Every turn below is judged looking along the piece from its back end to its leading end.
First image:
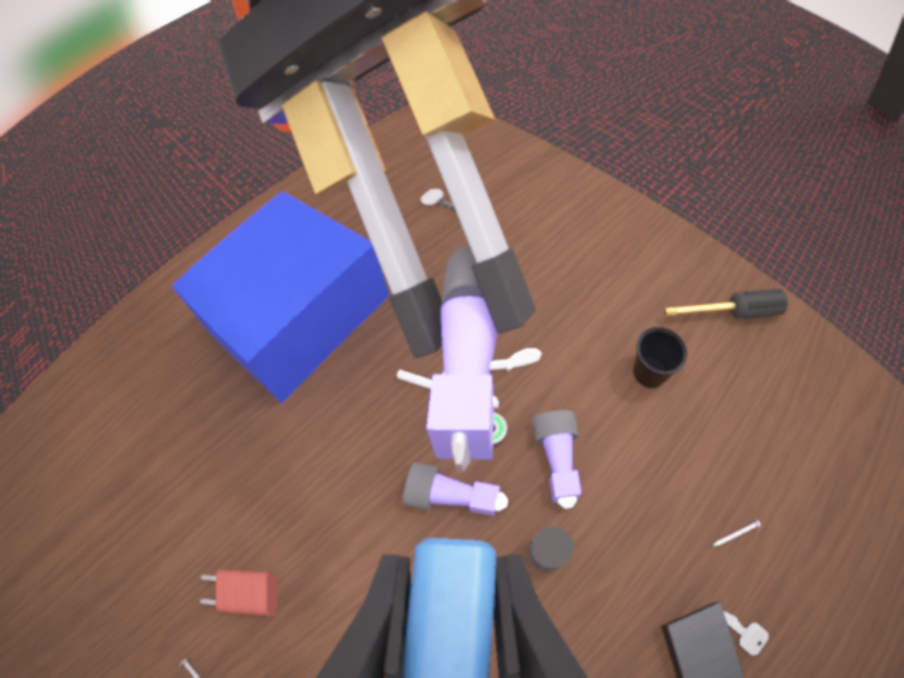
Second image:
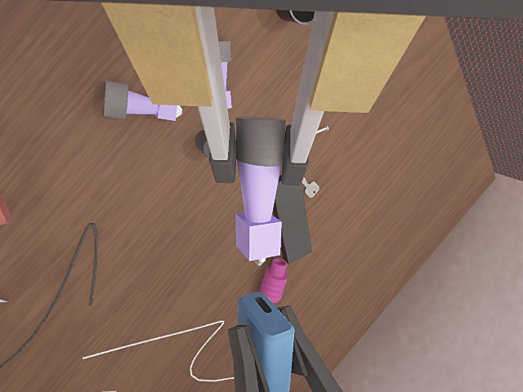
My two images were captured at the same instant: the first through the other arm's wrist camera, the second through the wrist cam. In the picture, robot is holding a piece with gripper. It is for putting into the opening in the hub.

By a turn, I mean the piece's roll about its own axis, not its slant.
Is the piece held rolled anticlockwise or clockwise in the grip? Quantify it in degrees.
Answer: 24° anticlockwise
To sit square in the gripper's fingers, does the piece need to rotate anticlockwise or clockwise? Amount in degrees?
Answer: 24° clockwise
